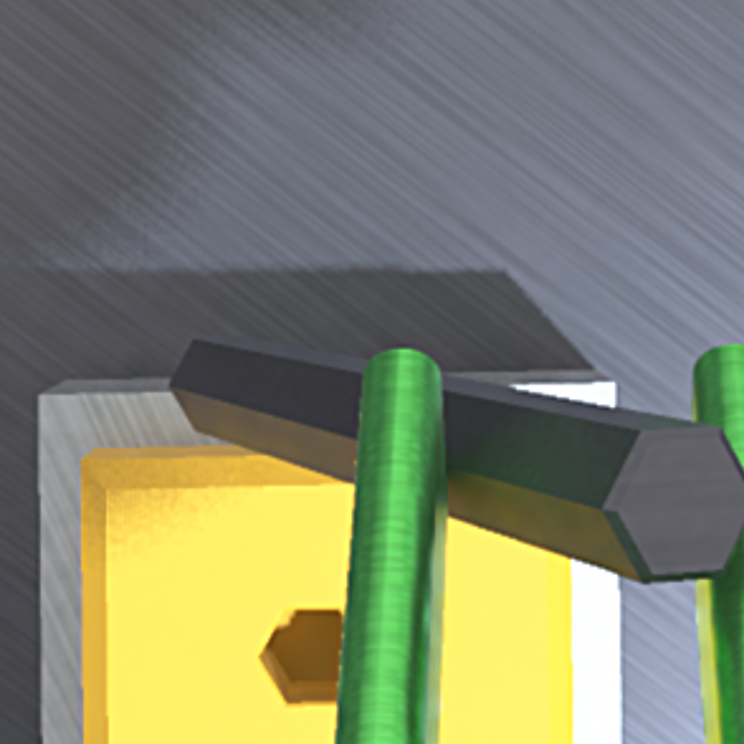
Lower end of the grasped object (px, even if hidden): (218, 383)
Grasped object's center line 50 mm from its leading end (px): (481, 452)
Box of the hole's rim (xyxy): [261, 608, 363, 703]
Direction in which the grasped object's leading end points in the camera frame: [-0.38, 0.02, 0.92]
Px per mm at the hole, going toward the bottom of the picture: 14.1
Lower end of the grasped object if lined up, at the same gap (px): (307, 685)
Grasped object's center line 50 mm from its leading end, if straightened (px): (147, 457)
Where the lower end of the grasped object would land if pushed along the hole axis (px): (228, 372)
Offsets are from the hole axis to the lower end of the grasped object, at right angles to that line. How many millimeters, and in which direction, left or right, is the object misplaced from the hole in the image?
6.0 mm, left
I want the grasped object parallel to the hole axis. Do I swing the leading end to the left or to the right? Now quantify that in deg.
Right, 18.4°
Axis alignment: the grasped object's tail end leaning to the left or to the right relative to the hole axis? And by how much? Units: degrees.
Right, 18.4°
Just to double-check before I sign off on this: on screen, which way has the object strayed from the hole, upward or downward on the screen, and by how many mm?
Upward, 20.2 mm
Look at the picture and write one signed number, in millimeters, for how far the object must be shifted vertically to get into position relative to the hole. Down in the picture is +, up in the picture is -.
+20.2 mm
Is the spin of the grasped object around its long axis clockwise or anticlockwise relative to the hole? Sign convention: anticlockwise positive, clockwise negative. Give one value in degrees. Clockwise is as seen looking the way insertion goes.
0.0
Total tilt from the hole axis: 18.4°
